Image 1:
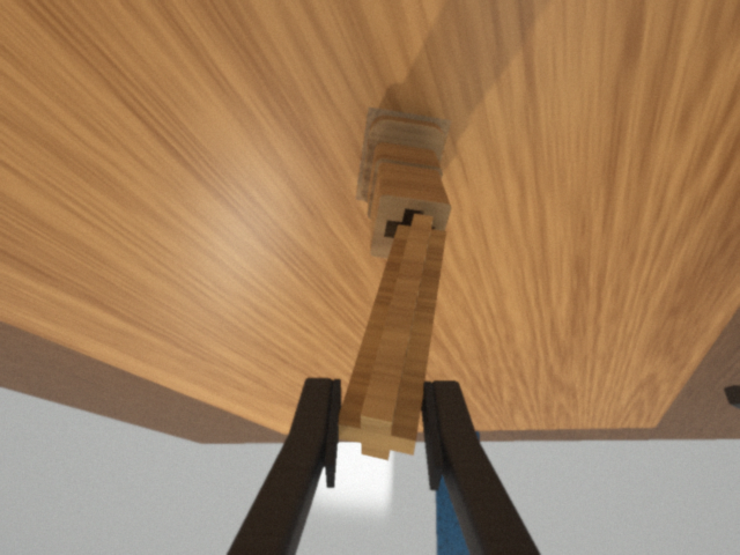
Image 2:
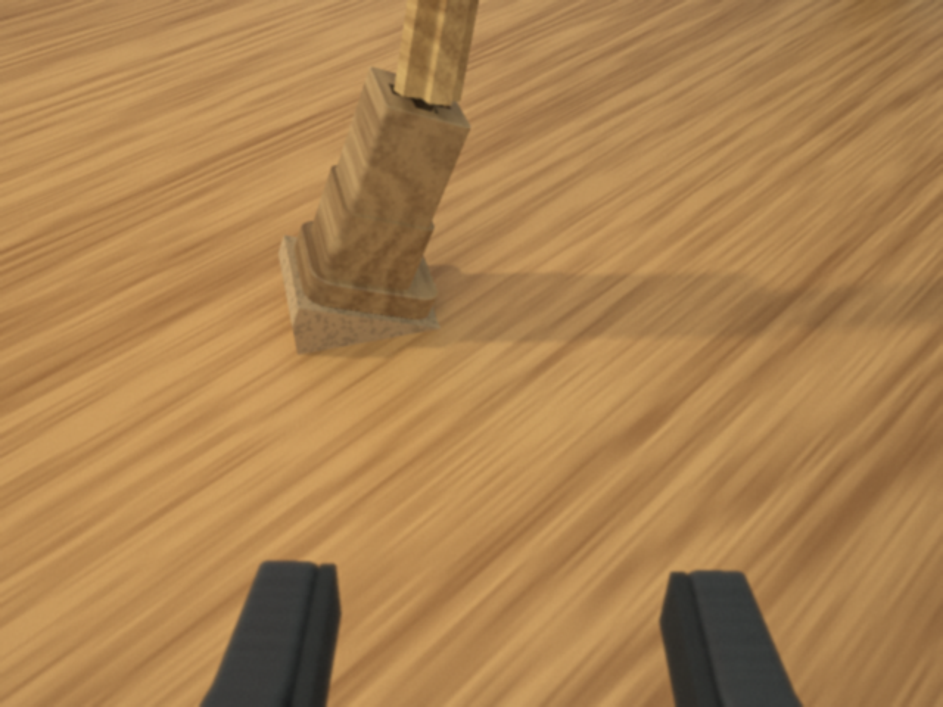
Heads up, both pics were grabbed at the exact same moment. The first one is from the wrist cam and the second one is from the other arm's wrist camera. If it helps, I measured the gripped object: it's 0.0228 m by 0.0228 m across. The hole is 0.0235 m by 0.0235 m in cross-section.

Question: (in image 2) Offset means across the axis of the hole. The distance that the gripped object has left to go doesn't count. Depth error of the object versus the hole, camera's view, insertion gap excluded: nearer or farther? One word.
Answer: nearer
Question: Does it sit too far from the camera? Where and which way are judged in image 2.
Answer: No.
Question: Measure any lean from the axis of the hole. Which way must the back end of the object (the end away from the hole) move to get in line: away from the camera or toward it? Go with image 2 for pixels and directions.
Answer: Toward it
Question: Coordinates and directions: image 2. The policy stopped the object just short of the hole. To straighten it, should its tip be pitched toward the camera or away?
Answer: Its tip should be pitched away from the camera.
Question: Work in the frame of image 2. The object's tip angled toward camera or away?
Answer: toward
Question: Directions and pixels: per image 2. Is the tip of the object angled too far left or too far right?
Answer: Too far right
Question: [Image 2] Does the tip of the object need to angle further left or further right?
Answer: Further left
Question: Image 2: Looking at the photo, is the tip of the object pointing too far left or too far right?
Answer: It's pointing too far right.
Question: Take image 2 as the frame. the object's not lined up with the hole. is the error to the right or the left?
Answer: to the right
